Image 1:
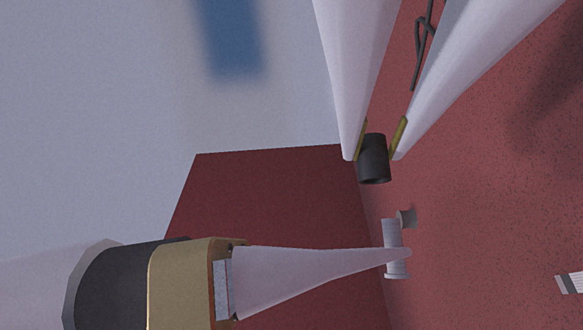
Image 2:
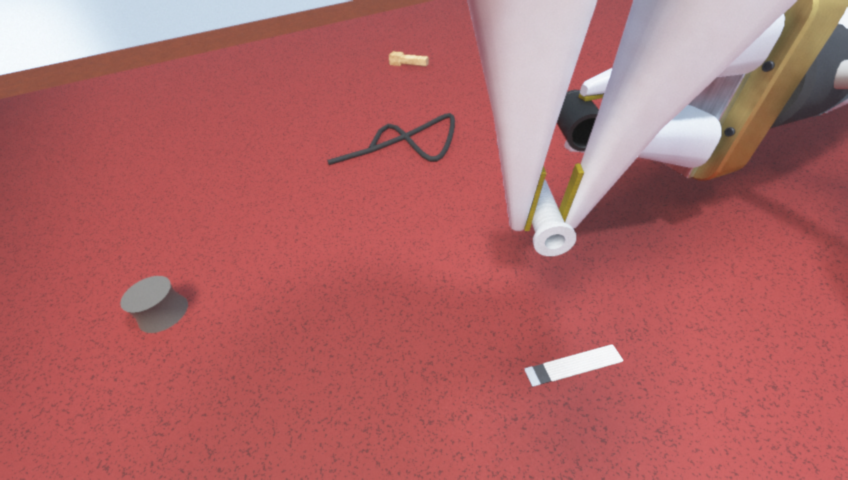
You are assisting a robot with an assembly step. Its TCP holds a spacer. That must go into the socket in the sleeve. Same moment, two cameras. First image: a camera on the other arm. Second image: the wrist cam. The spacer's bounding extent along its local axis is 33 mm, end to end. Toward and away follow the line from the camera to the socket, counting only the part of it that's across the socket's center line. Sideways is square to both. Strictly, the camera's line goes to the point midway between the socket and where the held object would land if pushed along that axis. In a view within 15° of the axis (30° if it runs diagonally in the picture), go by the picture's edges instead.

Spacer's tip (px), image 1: (390, 218)
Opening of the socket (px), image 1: (374, 181)
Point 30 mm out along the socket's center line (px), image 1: (381, 238)
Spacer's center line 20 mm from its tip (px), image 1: (394, 253)
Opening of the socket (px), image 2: (588, 133)
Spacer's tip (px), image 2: (533, 186)
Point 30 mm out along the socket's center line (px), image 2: (615, 172)
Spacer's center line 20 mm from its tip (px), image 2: (545, 217)
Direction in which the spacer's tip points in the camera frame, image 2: [-0.02, -0.67, 0.74]
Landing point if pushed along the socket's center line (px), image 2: (524, 162)
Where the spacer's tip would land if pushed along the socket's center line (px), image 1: (386, 189)
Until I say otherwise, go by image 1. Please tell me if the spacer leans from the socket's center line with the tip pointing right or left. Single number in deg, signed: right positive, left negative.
0
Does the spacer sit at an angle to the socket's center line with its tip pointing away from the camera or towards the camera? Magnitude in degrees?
0 degrees
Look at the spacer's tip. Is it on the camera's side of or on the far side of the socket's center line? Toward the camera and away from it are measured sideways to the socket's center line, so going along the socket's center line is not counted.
Far side
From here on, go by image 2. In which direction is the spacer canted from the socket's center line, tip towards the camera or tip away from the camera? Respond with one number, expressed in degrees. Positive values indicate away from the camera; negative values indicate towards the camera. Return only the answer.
0
